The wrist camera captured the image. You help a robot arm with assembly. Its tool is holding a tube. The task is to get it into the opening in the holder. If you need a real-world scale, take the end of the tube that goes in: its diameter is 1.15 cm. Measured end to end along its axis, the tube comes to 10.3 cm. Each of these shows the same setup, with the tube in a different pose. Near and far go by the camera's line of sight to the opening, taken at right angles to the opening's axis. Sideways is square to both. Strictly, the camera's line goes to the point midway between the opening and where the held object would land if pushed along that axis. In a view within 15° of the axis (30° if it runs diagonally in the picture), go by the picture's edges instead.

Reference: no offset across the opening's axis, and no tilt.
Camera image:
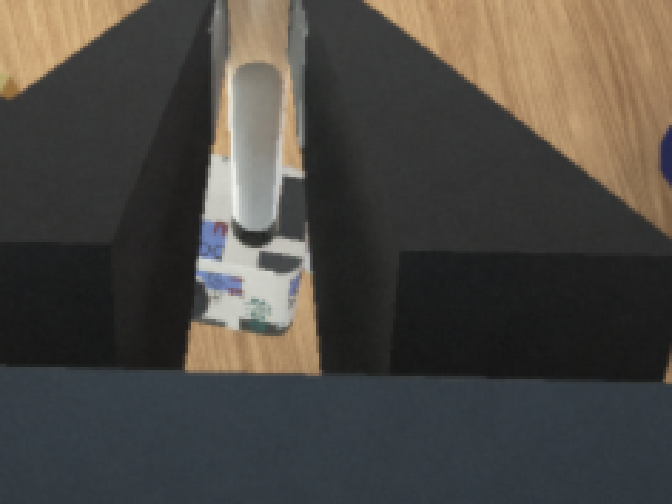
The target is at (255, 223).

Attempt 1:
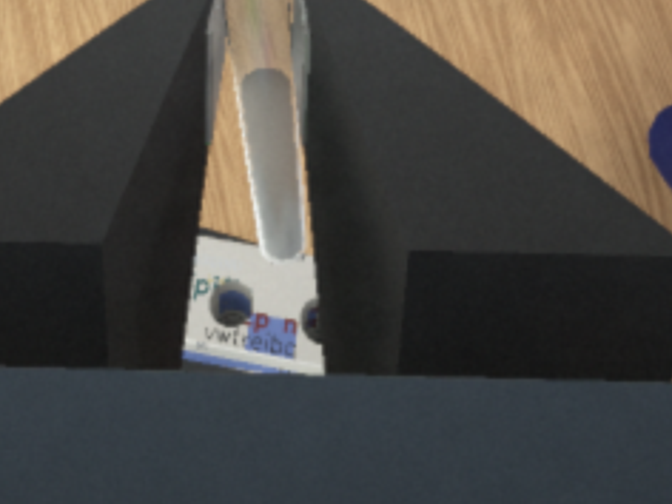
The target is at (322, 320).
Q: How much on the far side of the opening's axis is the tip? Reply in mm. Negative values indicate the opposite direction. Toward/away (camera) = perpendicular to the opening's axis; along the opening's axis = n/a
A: 0
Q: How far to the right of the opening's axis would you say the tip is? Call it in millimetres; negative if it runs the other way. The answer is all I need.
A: -13
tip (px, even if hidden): (283, 244)

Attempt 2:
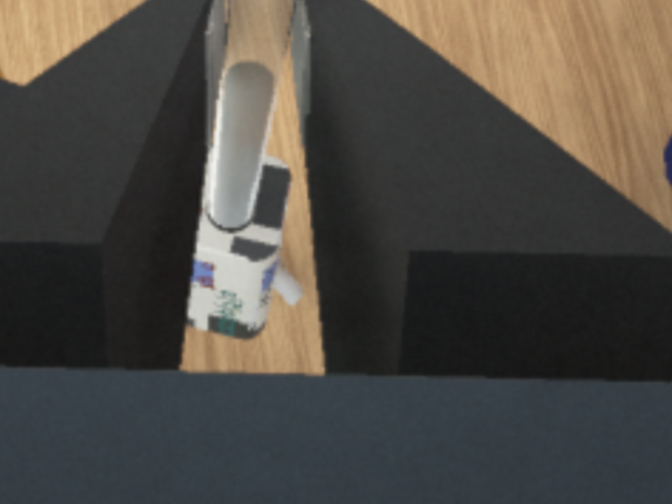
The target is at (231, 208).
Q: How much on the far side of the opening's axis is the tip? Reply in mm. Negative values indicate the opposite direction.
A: 0
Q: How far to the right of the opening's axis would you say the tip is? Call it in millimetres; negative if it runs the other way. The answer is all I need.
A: 0
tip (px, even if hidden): (231, 207)

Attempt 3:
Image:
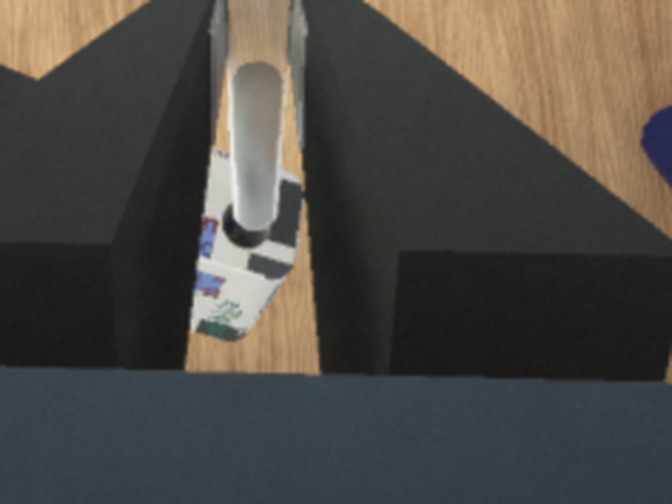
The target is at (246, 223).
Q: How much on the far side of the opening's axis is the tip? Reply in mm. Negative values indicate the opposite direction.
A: 4
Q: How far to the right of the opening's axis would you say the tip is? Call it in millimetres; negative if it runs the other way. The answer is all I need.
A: 1
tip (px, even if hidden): (255, 210)

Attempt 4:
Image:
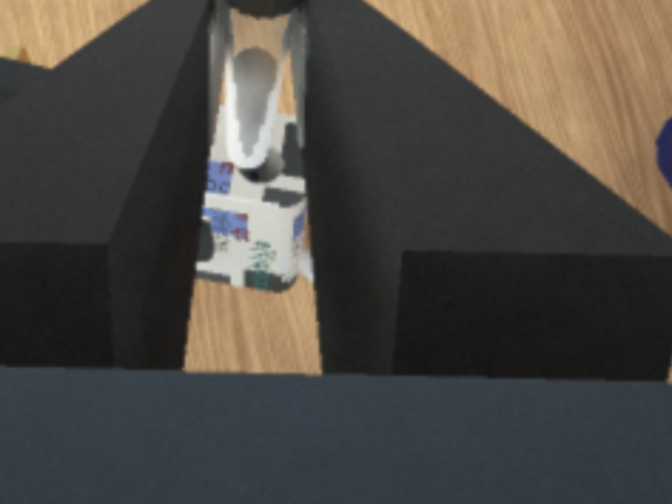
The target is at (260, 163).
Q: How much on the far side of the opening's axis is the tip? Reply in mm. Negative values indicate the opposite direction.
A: 2
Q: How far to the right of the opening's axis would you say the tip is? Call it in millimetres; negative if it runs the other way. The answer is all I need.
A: -3
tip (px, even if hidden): (247, 148)

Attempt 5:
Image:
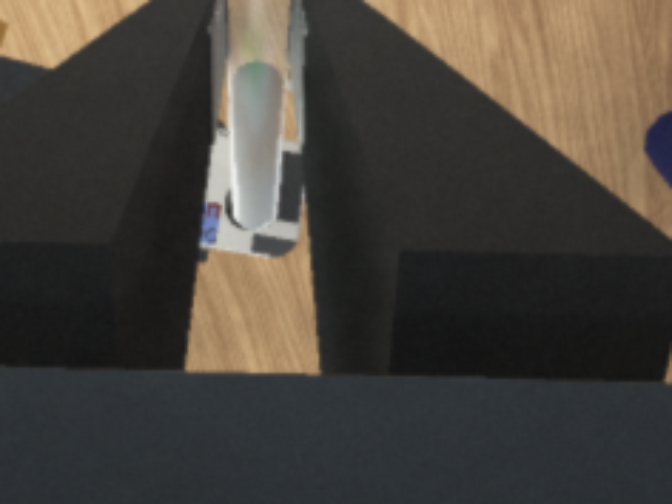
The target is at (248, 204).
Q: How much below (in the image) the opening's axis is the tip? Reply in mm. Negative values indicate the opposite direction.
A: 2
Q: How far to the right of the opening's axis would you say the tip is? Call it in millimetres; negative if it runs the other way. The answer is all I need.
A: 2
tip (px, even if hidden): (255, 210)

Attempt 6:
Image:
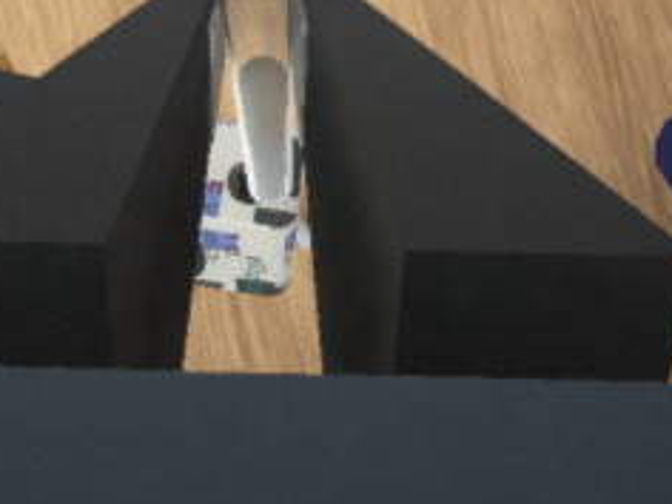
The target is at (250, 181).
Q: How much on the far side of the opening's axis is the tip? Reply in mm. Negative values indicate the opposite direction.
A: -2
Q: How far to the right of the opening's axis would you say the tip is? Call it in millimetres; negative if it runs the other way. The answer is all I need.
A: 5
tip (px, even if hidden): (270, 184)

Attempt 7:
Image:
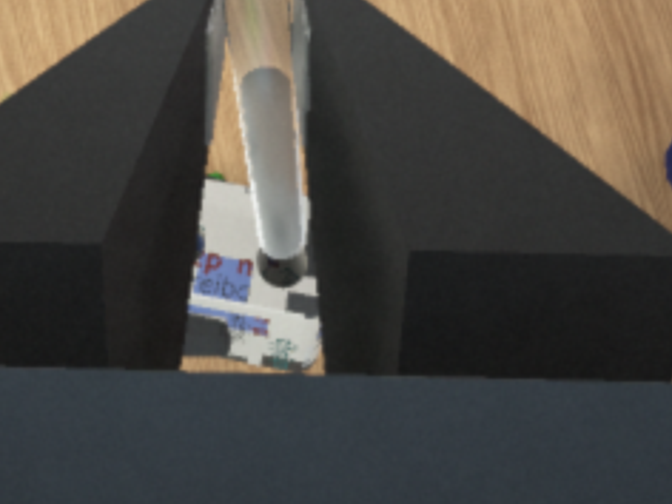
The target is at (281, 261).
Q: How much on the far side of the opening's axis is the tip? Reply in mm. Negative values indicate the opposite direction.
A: 3
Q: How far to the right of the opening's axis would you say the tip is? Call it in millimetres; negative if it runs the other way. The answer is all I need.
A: 0
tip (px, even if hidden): (282, 238)
